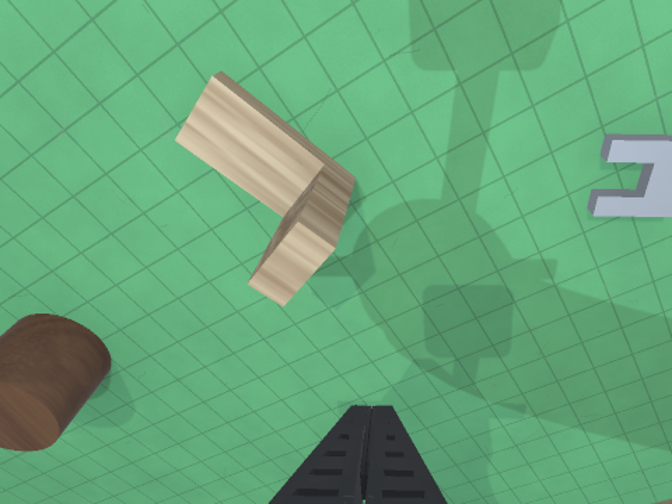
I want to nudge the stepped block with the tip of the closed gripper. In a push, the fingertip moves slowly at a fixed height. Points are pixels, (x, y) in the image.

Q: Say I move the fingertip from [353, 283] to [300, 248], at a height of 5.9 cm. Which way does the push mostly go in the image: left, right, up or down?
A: left

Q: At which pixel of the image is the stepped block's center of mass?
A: [287, 196]

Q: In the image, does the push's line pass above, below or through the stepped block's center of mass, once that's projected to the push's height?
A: Through it

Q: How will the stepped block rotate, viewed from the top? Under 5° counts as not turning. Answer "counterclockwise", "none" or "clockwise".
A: none
